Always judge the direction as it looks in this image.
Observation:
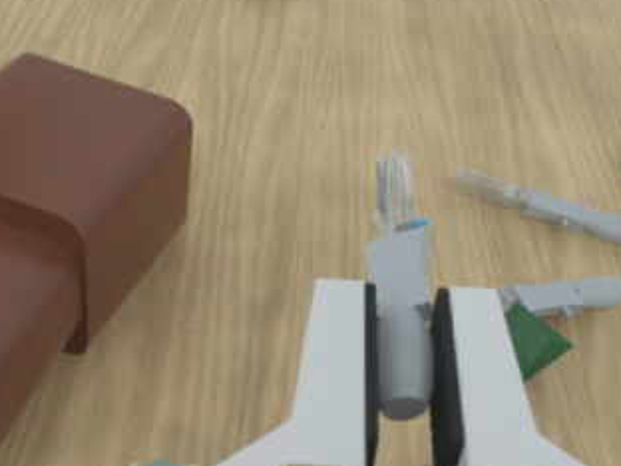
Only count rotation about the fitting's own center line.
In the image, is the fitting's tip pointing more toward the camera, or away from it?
away
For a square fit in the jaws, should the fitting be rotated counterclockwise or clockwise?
clockwise
